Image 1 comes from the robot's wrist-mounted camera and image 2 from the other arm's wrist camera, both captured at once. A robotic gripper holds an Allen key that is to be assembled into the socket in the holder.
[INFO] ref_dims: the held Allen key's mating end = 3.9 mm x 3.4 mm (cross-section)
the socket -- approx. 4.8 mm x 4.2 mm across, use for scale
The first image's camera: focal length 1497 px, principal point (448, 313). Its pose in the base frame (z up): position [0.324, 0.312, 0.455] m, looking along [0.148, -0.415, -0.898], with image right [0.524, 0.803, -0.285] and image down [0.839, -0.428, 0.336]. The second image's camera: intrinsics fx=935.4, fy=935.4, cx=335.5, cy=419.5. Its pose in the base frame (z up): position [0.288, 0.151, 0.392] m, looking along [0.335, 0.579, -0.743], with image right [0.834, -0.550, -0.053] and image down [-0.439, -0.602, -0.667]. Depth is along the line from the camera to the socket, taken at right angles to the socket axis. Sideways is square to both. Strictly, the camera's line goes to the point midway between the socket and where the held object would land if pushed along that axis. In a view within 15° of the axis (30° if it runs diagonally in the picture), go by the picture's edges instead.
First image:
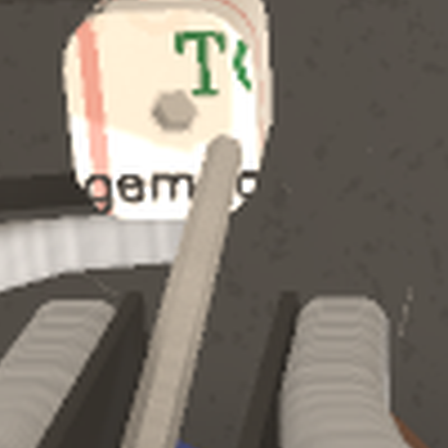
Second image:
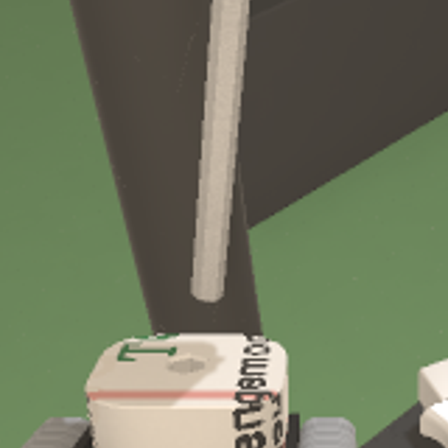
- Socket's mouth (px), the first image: (173, 113)
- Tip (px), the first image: (225, 149)
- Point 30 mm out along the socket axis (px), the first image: (131, 207)
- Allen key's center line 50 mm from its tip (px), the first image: (150, 437)
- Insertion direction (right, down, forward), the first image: [-0.04, -0.40, 0.92]
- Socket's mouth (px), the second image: (186, 363)
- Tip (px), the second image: (206, 296)
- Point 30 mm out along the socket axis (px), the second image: (164, 106)
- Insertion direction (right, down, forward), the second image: [0.00, 0.87, 0.49]
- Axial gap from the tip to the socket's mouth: 0.63 cm
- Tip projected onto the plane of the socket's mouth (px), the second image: (210, 343)
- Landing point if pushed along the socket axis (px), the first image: (231, 131)
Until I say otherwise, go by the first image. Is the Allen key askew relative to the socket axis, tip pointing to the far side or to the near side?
Near side
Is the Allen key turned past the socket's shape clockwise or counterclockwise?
clockwise
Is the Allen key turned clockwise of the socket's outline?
Yes.
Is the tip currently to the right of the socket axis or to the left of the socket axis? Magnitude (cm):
Right, 0.64 cm
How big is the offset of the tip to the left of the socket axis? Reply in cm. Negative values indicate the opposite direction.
-0.64
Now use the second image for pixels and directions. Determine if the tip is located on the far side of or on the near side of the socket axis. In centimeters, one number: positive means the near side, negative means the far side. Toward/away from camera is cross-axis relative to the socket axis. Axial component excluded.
-0.56
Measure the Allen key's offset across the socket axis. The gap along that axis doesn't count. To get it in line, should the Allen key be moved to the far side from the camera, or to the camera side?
To the camera side, 5.6 mm.
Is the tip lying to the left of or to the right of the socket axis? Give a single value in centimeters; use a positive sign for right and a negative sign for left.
0.31
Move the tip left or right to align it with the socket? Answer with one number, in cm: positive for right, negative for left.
-0.31
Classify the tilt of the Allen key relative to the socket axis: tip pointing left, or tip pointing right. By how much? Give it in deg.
Left, 7.9°
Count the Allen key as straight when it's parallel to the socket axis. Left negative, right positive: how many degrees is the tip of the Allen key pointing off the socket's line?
-7.9°
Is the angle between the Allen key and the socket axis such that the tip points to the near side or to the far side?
Far side
